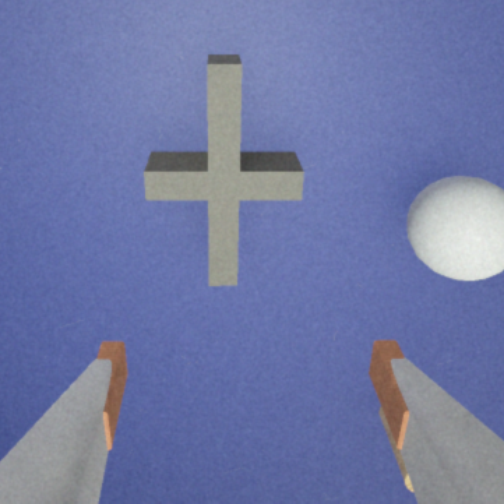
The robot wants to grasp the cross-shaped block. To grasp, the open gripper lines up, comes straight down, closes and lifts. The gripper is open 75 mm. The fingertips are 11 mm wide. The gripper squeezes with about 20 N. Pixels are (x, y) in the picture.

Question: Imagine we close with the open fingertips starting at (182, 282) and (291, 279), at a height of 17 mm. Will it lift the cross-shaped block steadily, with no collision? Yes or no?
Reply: No
